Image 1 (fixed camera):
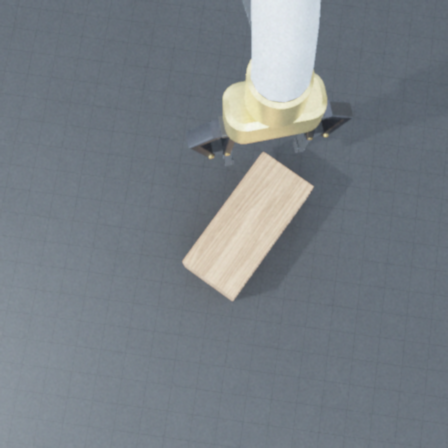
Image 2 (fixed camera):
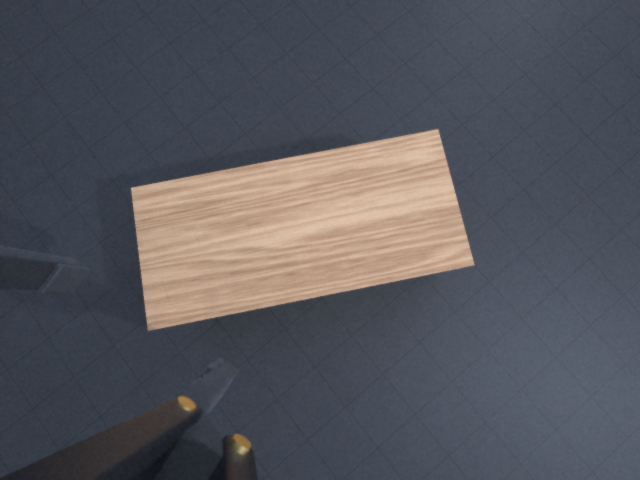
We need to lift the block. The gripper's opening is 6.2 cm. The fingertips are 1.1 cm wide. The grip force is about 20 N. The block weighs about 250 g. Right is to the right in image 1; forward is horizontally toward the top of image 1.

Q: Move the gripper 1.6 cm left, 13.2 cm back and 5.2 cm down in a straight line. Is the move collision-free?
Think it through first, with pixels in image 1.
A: Path of the gripper's tip: [263, 153] to [245, 290]
Height above the table: 5.8 cm to 0.7 cm
After 2.5 cm, a finger hits the block at [290, 170].
Answer: No.
